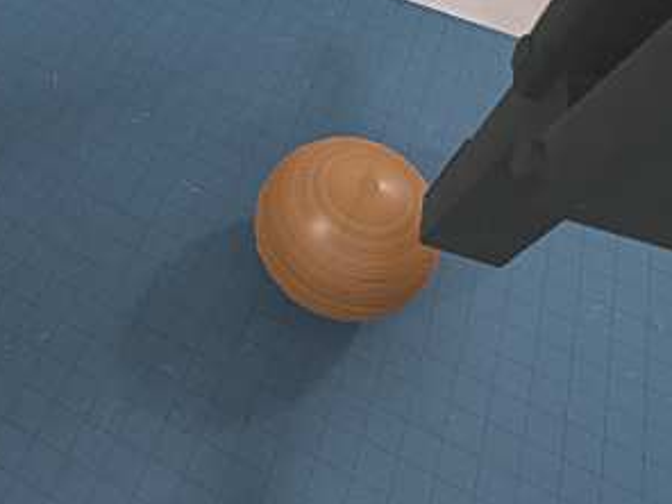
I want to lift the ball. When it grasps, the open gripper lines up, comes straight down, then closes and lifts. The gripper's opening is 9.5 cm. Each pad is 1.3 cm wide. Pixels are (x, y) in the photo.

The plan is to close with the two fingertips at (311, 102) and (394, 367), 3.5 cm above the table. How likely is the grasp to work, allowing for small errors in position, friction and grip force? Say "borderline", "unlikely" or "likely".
likely
